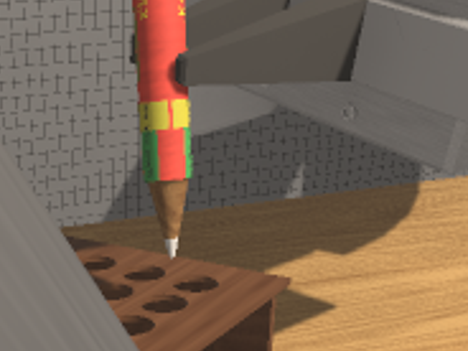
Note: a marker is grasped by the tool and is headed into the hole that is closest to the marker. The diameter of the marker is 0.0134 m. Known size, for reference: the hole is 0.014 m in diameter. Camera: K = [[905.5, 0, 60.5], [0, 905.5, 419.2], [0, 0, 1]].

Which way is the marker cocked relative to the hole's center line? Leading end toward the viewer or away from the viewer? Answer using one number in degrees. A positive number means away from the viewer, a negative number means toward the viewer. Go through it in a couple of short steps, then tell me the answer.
If it were straight, the marker would be seen about 71° from end-on
It's seen about 82° from end-on
Its top leans 82 - 71 = 11° away from the viewer, so its leading end points toward the viewer
So: -11
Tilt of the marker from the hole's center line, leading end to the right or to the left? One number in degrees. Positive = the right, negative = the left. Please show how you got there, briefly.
Leading end at [172, 257]
50 mm back along its center line: [161, 68]
If it were straight, that would be at [175, 68]
The difference has a component of 13.9 px to the left
At about 3.88 px/mm, that's 13.9 / 3.88 = 3.6 mm
Its top leans asin(3.6 / 50) = 4° that way, so its leading end points to the right
So: 4
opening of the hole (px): [163, 303]
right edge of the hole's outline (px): [188, 303]
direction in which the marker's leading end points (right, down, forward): [0.09, 0.95, 0.31]
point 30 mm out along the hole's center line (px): [165, 199]
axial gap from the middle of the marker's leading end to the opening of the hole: 13.1 mm
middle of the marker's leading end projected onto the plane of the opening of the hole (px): [171, 300]
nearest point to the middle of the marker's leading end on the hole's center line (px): [164, 259]
